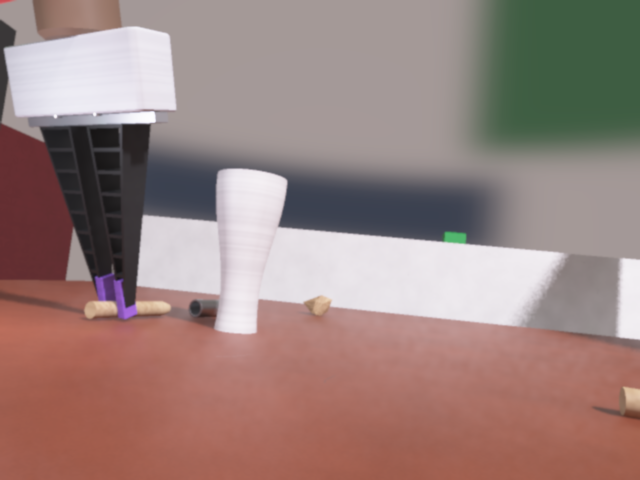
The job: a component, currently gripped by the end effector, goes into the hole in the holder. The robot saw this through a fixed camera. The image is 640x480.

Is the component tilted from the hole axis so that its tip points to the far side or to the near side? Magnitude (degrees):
Far side, 3°
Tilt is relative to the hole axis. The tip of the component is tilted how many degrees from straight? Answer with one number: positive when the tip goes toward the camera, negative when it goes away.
-3°
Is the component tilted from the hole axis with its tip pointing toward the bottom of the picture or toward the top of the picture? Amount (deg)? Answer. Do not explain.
0°
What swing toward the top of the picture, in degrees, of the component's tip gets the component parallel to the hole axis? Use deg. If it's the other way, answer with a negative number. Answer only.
0
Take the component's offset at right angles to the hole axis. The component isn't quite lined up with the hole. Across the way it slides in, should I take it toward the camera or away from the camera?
toward
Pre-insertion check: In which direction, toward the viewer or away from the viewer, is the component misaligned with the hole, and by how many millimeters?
Away from the viewer, 4.4 mm
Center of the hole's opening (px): (195, 308)
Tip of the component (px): (167, 308)
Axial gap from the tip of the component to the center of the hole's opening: 23.8 mm
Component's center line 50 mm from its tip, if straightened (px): (106, 308)
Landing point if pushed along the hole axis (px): (190, 308)
